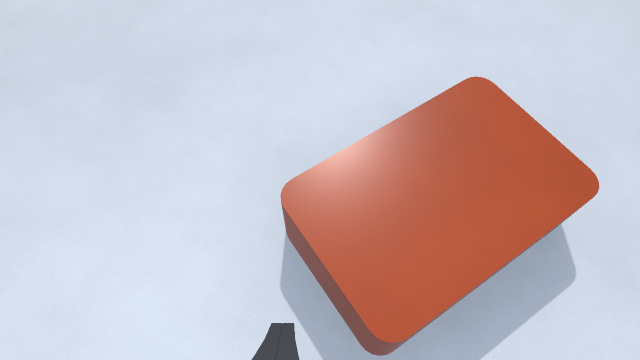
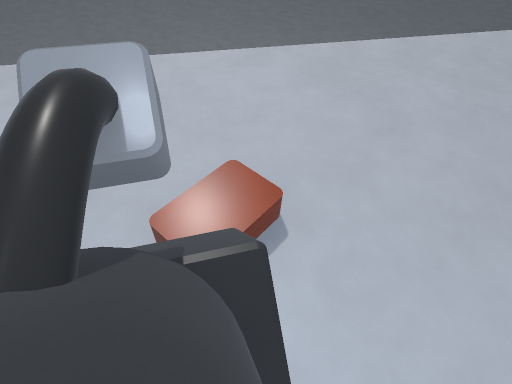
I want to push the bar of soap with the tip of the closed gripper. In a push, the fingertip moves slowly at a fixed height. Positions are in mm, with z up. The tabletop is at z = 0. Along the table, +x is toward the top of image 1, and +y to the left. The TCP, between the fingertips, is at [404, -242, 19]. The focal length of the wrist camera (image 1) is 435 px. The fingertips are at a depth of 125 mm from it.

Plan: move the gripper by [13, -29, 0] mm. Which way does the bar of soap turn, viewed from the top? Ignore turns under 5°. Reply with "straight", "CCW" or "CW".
CCW

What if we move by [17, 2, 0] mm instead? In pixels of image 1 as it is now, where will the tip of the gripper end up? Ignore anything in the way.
[277, 278]

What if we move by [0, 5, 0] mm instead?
[267, 336]

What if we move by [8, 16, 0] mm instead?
[228, 307]

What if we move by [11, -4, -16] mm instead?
[298, 310]
